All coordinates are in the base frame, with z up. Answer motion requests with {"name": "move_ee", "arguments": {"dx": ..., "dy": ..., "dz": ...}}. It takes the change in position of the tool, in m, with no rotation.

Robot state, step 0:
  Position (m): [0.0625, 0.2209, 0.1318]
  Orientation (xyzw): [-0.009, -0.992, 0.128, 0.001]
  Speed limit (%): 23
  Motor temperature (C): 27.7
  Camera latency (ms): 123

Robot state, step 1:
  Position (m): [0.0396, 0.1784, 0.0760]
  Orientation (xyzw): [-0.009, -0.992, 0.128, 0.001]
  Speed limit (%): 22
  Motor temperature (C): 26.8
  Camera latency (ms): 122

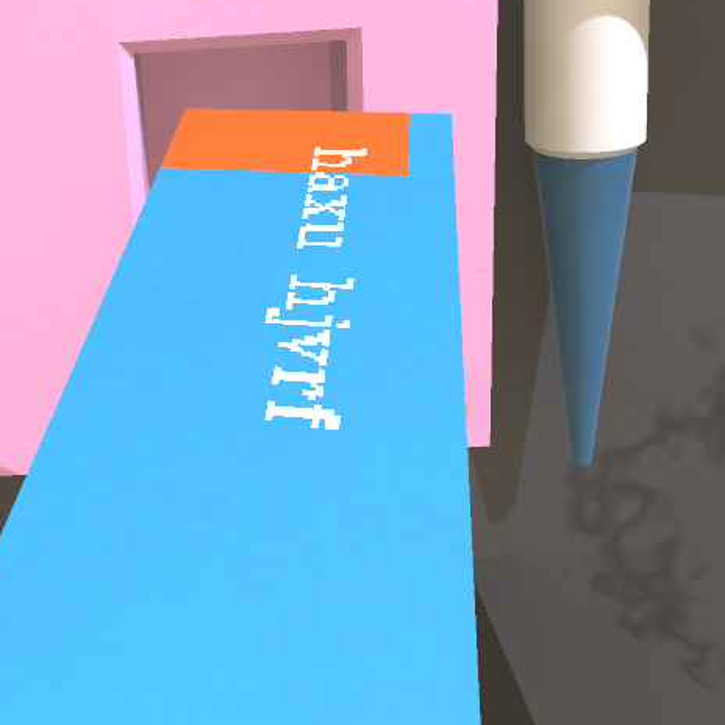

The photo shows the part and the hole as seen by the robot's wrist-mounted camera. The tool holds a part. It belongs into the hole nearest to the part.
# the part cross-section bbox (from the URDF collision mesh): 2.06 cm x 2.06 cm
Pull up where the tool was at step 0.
[0.0625, 0.2209, 0.1318]
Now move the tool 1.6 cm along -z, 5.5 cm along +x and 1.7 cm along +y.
{"name": "move_ee", "arguments": {"dx": 0.0550, "dy": 0.0170, "dz": -0.0160}}
